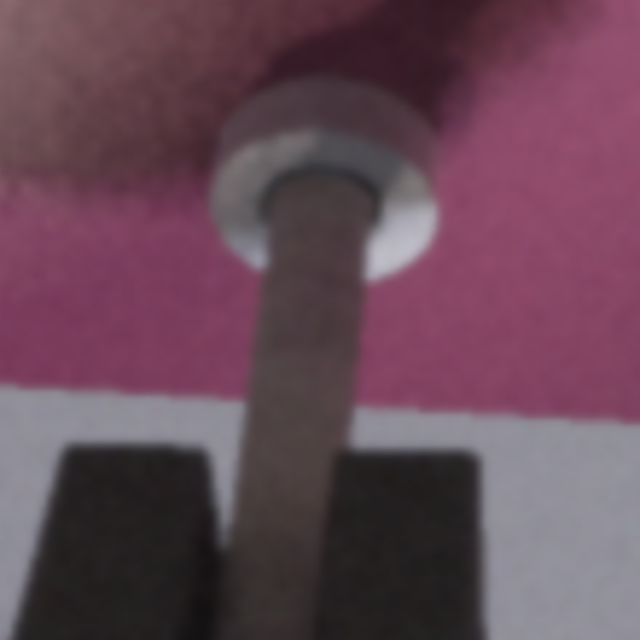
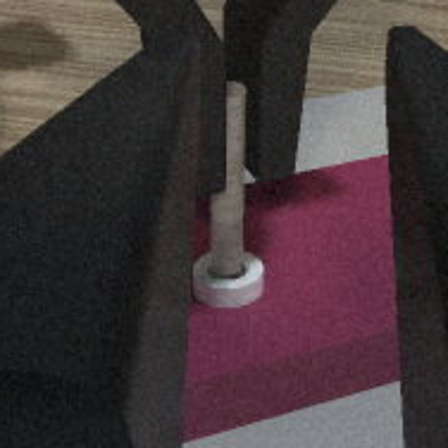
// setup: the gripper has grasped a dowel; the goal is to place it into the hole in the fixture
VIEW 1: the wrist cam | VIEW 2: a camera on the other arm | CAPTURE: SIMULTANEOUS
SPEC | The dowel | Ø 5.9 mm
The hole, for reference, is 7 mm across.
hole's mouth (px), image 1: (323, 209)
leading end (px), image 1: (322, 207)
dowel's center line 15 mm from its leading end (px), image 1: (295, 441)
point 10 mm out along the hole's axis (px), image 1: (305, 351)
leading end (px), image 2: (226, 264)
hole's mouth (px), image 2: (227, 268)
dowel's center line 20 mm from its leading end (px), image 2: (227, 174)
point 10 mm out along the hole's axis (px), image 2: (226, 222)
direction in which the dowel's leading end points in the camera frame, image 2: [-0.04, 0.86, 0.51]
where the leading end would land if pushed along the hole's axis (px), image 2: (226, 266)
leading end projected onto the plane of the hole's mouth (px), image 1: (323, 201)
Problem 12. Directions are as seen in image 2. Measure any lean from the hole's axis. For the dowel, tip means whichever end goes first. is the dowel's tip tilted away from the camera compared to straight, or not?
yes
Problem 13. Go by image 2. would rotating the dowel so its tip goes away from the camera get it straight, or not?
no
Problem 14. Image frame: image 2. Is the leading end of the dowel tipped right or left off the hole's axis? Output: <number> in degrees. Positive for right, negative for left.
-2
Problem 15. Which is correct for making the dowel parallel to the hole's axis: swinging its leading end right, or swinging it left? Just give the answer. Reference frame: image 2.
right
